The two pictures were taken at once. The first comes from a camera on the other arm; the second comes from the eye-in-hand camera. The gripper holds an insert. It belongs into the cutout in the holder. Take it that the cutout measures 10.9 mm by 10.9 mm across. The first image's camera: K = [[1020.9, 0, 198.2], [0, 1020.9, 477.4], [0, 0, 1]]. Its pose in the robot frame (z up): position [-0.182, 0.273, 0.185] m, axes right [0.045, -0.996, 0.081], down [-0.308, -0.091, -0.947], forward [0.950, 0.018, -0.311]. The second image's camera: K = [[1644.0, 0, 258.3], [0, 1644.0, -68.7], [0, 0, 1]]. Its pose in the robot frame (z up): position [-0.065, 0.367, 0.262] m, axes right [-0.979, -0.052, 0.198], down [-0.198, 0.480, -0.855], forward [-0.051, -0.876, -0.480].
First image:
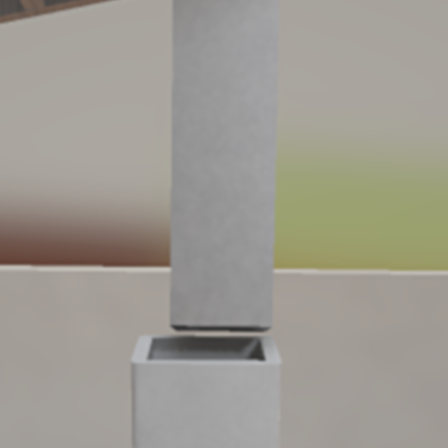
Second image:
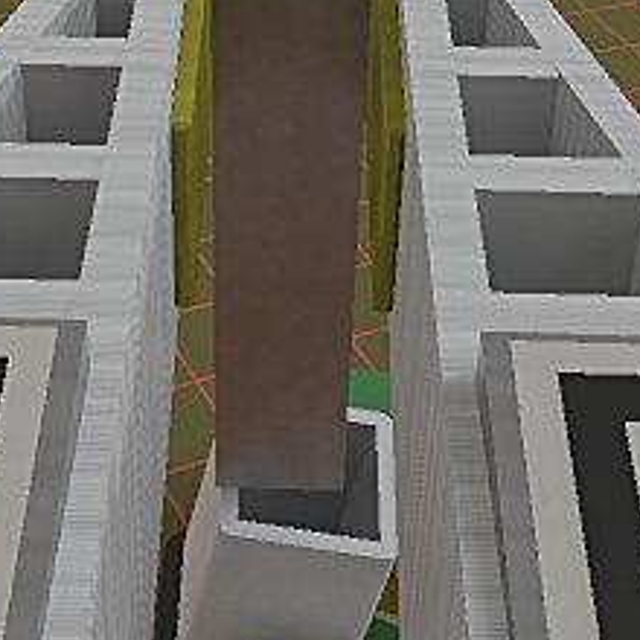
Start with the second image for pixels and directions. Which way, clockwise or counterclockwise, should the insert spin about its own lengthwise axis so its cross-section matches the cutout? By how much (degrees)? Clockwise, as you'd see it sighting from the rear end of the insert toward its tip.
0°
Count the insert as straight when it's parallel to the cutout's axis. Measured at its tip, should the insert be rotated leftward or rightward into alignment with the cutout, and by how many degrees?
Leftward, 11°
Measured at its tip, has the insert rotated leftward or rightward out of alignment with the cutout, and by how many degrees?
Rightward, 11°
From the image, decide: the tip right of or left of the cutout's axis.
left
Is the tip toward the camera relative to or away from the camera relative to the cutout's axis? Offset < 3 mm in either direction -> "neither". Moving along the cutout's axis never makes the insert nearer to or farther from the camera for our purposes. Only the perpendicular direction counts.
neither
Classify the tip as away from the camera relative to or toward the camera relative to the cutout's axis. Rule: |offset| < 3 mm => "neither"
neither
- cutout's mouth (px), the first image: (206, 348)
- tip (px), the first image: (220, 331)
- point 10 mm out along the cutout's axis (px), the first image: (207, 242)
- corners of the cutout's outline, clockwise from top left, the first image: (152, 337), (260, 338), (266, 360), (146, 360)
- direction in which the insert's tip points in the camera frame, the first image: [-0.01, 0.99, 0.13]
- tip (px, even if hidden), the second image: (280, 440)
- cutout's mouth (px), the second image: (309, 470)
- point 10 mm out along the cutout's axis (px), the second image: (339, 385)
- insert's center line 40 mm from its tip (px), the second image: (290, 24)
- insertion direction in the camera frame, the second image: [-0.20, 0.81, 0.54]
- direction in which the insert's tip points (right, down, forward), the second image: [-0.01, 0.84, 0.55]
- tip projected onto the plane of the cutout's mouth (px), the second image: (277, 451)
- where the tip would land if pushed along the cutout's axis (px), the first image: (220, 343)
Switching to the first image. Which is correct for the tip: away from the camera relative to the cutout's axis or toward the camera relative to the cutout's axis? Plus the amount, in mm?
away, 3 mm
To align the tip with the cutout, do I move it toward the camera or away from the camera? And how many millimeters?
toward, 3 mm
